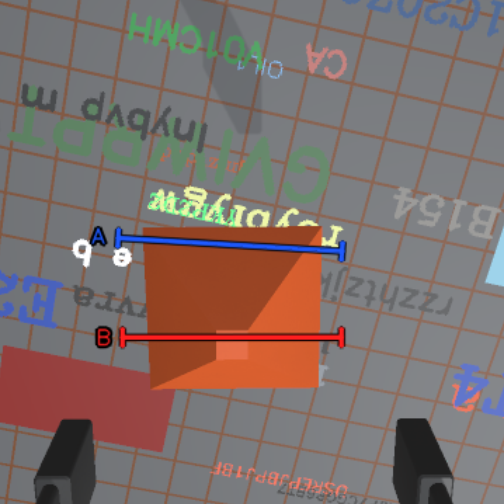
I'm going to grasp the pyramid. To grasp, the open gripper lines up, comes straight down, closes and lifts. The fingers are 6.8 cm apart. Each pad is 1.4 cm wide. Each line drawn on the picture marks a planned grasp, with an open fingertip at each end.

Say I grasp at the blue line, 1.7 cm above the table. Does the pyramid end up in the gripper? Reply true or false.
false
